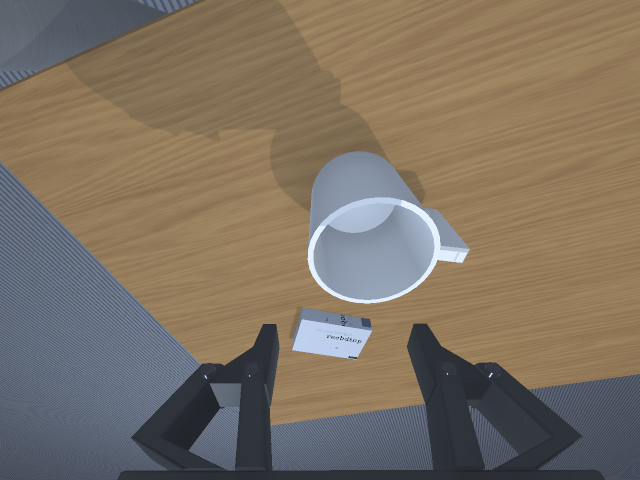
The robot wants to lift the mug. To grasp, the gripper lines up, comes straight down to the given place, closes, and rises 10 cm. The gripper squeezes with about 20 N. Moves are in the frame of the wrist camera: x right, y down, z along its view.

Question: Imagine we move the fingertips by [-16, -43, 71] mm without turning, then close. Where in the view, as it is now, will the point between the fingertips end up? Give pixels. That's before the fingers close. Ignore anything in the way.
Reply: [311, 237]

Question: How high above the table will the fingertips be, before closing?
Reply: 69 mm

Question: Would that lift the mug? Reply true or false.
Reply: true
